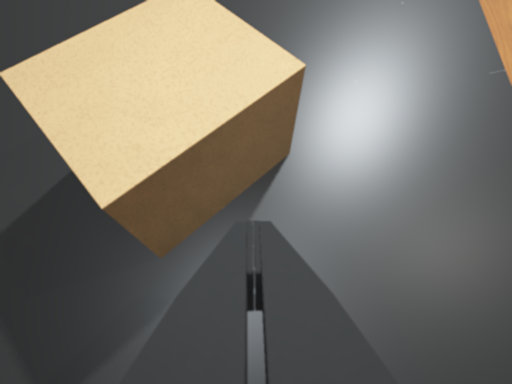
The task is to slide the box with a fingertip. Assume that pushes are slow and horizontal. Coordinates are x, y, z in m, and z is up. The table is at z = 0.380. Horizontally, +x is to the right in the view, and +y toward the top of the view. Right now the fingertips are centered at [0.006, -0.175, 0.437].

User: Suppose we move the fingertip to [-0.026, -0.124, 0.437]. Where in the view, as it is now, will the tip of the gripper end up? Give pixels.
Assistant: [182, 126]

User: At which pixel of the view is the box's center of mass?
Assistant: [173, 121]

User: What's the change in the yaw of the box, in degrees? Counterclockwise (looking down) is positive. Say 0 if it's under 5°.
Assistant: 0

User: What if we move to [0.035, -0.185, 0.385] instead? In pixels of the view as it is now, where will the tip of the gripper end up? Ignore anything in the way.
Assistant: [310, 287]

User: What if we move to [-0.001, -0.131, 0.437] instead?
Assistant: [236, 141]

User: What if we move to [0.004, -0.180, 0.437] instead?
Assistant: [248, 250]

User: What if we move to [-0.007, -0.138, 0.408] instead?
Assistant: [227, 185]

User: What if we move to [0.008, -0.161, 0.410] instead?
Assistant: [257, 225]
